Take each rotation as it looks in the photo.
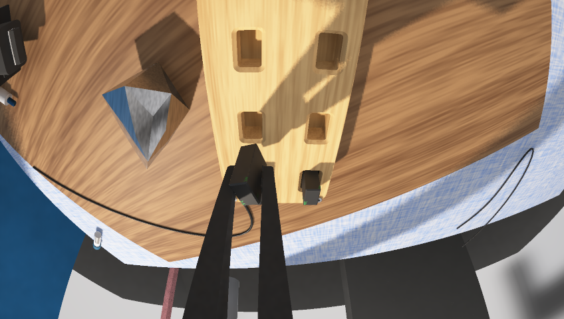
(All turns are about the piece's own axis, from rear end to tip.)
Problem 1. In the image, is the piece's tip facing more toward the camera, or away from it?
Away

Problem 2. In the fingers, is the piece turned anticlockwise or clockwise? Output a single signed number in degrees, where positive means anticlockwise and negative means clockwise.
20
